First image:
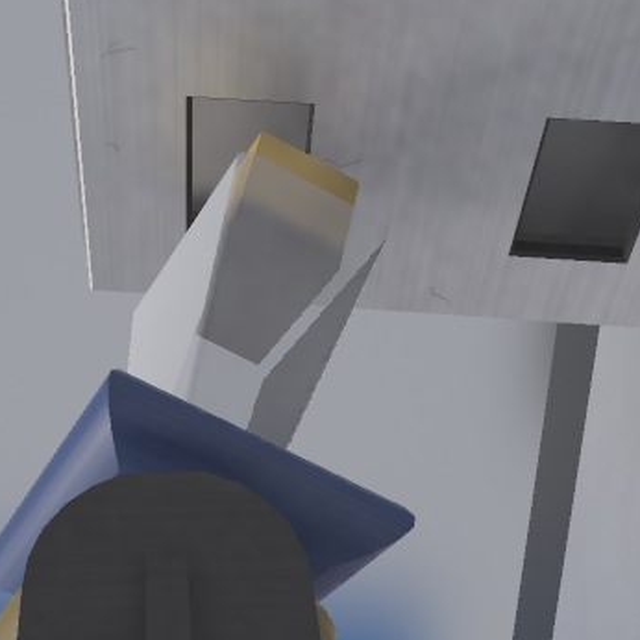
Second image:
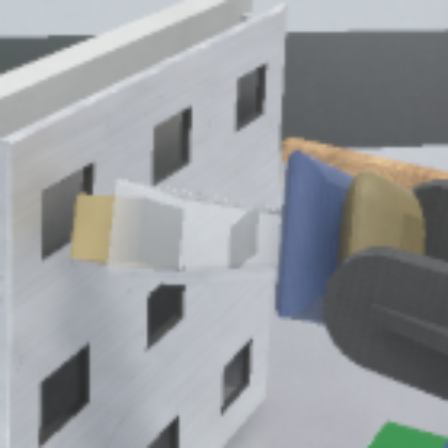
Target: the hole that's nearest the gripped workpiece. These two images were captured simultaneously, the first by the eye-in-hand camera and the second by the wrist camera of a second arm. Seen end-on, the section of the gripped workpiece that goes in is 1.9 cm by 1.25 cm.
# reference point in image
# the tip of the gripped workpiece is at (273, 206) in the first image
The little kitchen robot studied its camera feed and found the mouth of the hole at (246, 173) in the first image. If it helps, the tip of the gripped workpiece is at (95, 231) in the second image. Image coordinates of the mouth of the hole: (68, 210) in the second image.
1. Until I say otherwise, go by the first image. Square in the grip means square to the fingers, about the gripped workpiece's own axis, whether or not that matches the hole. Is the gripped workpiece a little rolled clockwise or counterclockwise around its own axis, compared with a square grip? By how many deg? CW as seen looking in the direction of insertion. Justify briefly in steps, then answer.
Across its tip, its midline runs from (228, 183) to (316, 229)
Square in the fingers, that would run from (223, 198) to (323, 214)
So it's rolled about 25° clockwise
=> Clockwise, 25°
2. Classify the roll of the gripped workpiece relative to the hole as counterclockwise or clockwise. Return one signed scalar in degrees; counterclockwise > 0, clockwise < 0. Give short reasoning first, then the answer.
Across its tip, its midline runs from (228, 183) to (316, 229)
Matched to the hole, that would run from (223, 198) to (323, 214)
So it's rolled about 25° clockwise
=> -25
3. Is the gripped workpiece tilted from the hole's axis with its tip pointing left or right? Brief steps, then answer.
Tip at (273, 206)
30 mm back along its center line: (217, 398)
If it were straight, that would be at (256, 404)
The difference has a component of 39.1 px left
At about 9.69 px/mm, that's 39.1 / 9.69 = 4.0 mm
Its tail end leans asin(4.0 / 30) = 8° that way, so its tip points right
=> Right
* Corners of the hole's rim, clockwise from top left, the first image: (190, 100), (310, 107), (297, 238), (190, 231)
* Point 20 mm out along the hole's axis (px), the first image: (234, 292)
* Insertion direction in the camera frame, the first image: [0.10, -0.80, 0.59]
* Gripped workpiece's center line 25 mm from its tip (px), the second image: (209, 237)
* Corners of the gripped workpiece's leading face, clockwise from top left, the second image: (76, 195), (118, 207), (112, 265), (70, 256)
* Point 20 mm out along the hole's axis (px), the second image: (158, 227)
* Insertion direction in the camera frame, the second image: [-0.92, -0.13, 0.36]
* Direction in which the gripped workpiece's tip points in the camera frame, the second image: [-0.92, 0.00, 0.39]
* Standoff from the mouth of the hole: 6.0 mm
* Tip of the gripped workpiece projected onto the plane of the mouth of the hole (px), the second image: (68, 226)
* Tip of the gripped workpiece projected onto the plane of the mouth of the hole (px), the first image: (275, 172)
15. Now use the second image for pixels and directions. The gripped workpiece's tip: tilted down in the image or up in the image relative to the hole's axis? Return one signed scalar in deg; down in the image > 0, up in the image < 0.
+7
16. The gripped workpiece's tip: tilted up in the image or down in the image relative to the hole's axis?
Down
